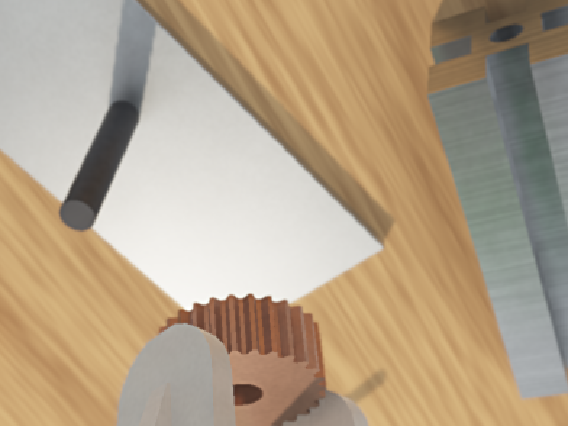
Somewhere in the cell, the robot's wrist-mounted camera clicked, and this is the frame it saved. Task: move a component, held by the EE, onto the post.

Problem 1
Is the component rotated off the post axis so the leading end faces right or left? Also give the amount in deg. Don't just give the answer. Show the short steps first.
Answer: Leading end at (237, 340)
10 mm back along its center line: (241, 404)
If it were straight, that would be at (224, 393)
The difference has a component of 21.1 px right
At about 7.7 px/mm, that's 21.1 / 7.7 = 2.7 mm
Its rear end leans asin(2.7 / 10) = 16° that way, so its leading end points left
So: 16° left
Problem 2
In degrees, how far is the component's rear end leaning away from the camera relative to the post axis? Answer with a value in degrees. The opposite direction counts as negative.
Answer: 9
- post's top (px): (77, 216)
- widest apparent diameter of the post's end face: 38 px
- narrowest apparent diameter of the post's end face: 29 px
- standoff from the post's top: 14.6 mm
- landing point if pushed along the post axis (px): (253, 272)
